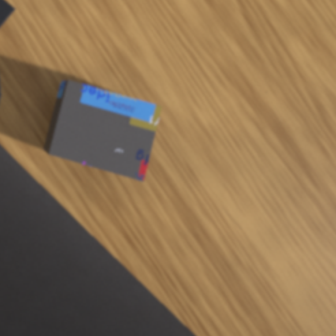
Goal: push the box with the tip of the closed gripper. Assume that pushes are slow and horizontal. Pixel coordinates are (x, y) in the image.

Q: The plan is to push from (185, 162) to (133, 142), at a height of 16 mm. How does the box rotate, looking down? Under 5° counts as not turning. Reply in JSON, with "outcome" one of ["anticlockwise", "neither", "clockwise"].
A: {"outcome": "neither"}
